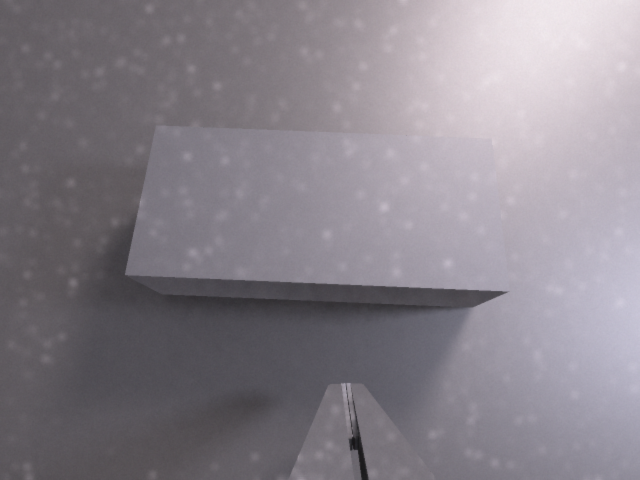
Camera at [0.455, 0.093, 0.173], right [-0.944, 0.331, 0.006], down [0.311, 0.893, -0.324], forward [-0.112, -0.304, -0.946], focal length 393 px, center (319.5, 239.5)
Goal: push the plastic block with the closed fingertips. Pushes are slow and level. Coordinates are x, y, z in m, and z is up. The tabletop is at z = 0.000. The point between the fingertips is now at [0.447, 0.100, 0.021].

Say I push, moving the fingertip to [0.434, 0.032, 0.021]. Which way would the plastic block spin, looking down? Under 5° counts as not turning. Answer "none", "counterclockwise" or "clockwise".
none
